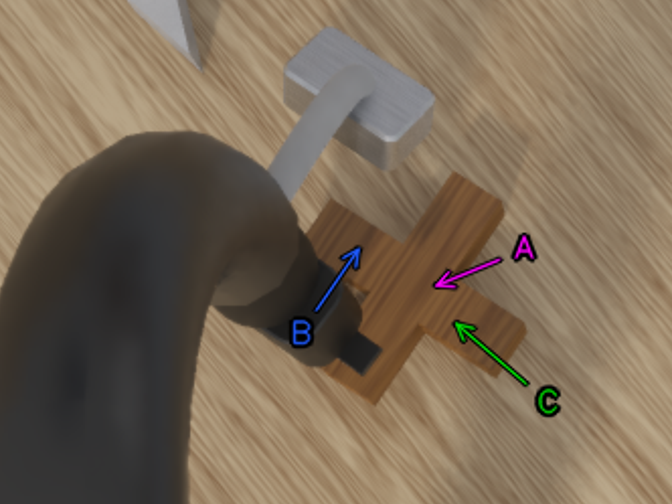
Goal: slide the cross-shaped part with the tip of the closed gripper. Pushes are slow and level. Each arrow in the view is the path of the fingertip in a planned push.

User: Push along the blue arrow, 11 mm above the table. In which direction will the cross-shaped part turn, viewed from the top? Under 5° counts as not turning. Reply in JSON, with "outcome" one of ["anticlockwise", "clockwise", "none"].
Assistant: {"outcome": "clockwise"}
